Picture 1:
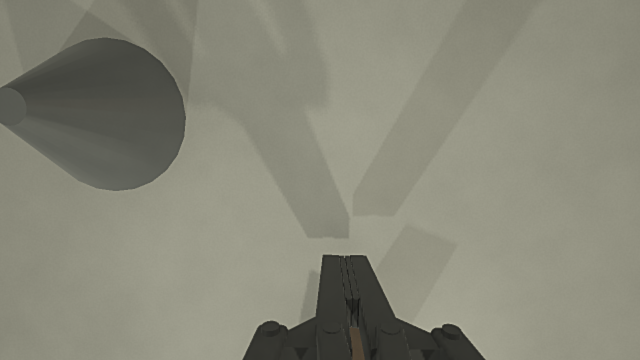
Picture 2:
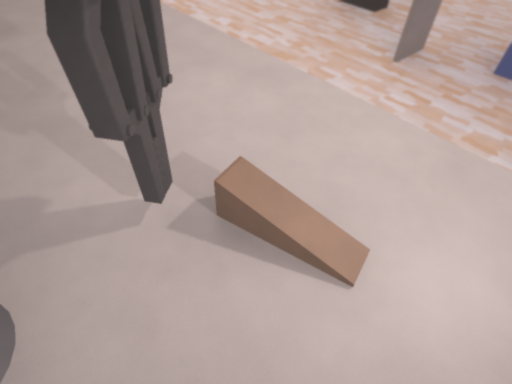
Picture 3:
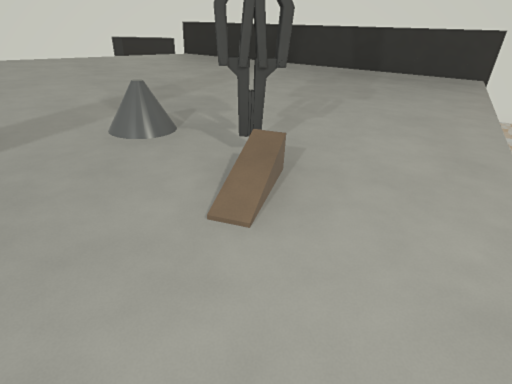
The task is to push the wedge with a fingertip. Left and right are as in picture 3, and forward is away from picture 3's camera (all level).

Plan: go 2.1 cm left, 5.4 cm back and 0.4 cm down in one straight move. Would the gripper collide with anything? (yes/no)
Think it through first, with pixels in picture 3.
Path of the gripper's tip: (249, 135) to (219, 160)
Height above the table: 1.4 cm to 1.0 cm
Nothing is in the way.
Answer: no
